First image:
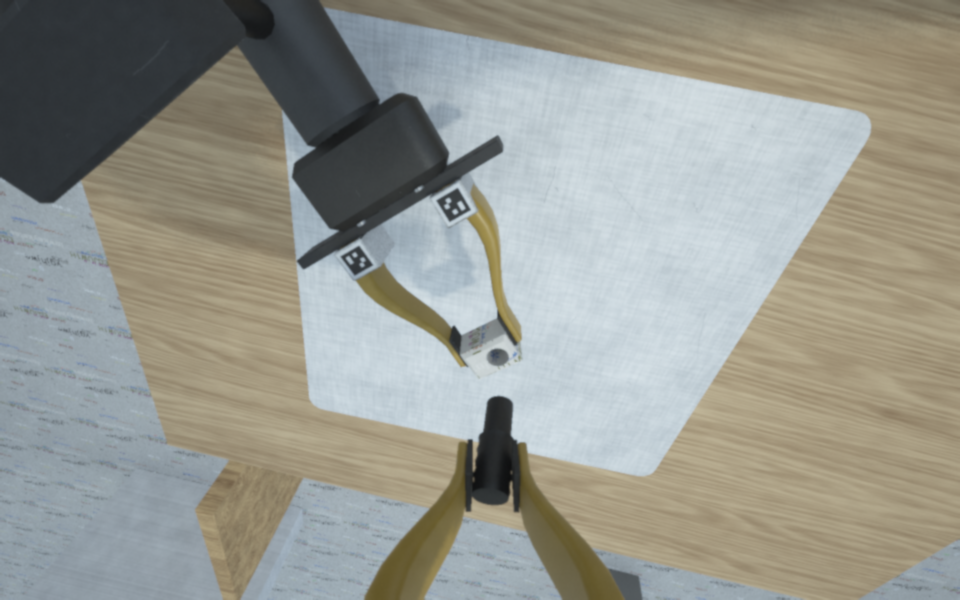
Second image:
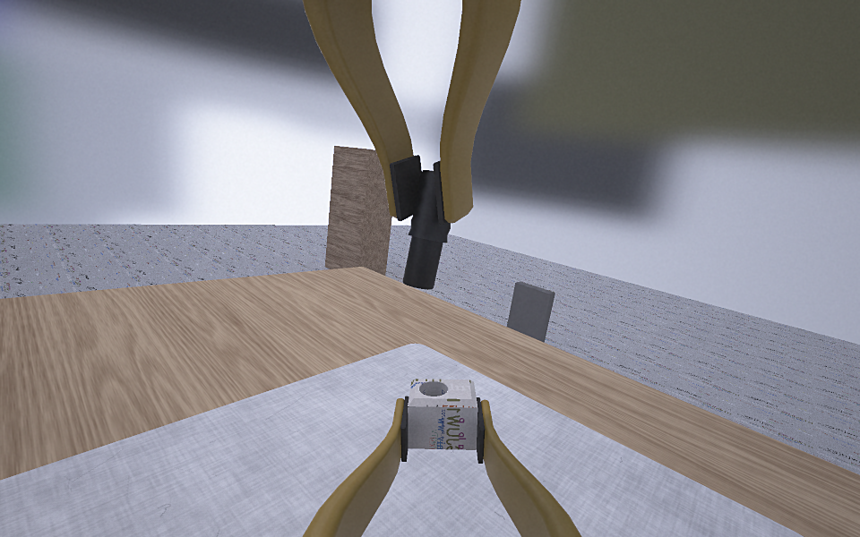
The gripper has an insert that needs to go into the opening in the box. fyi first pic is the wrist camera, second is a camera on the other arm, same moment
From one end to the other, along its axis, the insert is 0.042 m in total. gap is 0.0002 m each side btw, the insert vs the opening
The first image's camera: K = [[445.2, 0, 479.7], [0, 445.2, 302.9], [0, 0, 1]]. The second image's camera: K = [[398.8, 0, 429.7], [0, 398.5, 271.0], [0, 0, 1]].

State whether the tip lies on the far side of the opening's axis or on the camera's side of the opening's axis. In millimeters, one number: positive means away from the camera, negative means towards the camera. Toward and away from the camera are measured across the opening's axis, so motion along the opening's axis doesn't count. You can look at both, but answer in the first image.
-11.6

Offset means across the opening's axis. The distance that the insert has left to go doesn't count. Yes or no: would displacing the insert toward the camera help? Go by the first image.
No

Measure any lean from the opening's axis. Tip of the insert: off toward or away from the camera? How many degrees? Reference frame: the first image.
Toward, 12.1°

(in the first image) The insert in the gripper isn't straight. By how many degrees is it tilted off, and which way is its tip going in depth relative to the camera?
12.1°, tip toward the camera

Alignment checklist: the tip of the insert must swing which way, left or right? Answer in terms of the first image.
left

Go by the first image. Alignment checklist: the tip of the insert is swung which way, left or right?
right

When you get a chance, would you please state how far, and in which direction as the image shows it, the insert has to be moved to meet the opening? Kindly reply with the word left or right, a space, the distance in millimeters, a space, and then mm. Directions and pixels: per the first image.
left 0.7 mm
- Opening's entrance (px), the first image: [497, 357]
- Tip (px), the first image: [500, 403]
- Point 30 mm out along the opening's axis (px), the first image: [498, 394]
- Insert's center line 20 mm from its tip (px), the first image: [495, 443]
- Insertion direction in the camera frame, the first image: [0.02, -0.50, 0.87]
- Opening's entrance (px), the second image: [433, 388]
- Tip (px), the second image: [417, 285]
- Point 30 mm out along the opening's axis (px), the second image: [434, 323]
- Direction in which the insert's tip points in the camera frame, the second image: [-0.20, 0.97, 0.12]
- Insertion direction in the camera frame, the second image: [0.00, 0.97, 0.24]
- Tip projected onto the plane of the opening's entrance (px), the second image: [418, 400]
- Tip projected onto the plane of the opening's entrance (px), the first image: [498, 340]

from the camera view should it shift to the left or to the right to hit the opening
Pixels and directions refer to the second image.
to the right

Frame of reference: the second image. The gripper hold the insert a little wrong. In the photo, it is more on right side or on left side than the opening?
Left side
